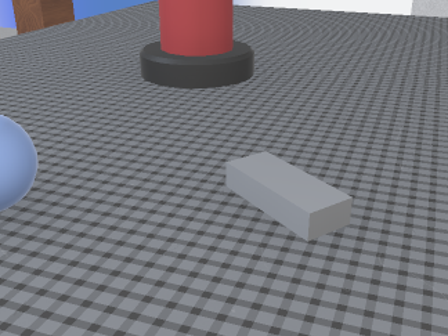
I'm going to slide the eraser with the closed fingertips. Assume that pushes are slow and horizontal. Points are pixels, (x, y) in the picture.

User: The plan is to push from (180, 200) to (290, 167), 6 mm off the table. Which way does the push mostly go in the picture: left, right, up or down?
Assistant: right

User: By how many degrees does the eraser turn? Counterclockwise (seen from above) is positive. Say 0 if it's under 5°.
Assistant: -55
